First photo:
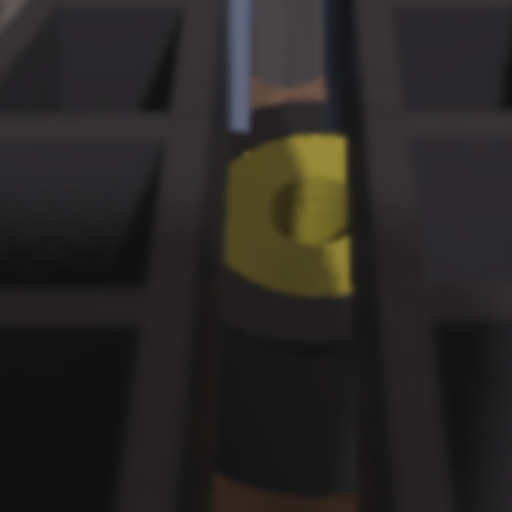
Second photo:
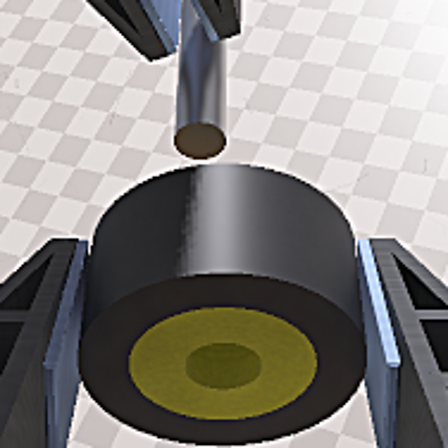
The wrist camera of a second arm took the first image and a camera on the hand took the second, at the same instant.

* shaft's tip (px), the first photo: (287, 61)
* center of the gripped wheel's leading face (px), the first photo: (316, 209)
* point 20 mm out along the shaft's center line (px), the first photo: (286, 234)
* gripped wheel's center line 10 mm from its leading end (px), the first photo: (315, 290)
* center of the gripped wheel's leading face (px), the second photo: (224, 251)
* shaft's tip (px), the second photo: (200, 141)
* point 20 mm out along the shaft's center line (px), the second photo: (196, 250)
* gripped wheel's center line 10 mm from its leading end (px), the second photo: (223, 314)
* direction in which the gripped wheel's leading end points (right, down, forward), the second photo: [-0.03, -0.63, 0.77]
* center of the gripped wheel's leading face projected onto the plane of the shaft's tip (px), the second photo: (224, 147)
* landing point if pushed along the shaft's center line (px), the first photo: (318, 44)

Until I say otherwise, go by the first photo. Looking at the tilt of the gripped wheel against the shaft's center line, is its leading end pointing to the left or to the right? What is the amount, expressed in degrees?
0°

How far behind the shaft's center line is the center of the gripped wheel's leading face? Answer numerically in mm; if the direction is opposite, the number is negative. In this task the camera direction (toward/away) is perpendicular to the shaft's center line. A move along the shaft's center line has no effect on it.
+2

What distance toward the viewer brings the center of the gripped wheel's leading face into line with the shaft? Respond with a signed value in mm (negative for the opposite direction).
+2

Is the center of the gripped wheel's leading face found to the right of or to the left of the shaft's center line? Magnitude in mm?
3 mm right

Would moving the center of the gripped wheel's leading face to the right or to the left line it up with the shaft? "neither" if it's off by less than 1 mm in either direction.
left
